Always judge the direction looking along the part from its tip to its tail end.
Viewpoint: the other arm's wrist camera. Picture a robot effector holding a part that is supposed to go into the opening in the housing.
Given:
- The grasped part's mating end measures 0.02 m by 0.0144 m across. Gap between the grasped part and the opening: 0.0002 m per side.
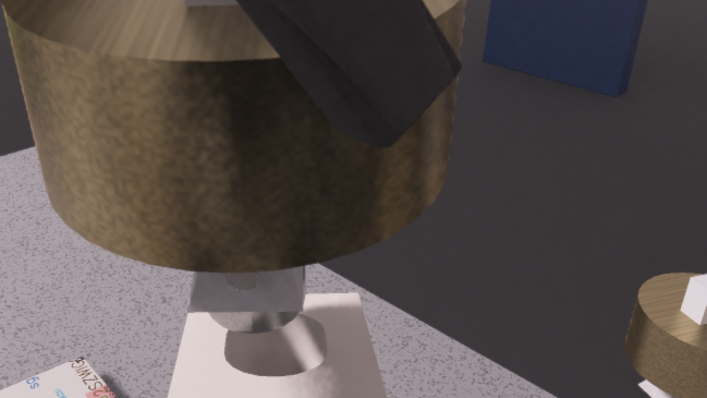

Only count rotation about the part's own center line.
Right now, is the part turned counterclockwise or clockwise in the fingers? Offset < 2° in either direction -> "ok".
counterclockwise
